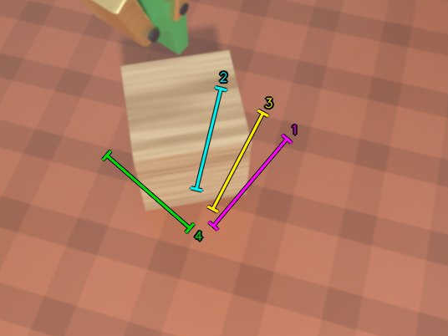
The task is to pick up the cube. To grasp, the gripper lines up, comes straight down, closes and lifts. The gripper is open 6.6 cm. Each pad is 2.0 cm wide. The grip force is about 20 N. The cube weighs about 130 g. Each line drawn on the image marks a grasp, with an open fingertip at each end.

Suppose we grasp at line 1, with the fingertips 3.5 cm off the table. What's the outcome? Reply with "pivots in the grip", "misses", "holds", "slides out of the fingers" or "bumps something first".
slides out of the fingers
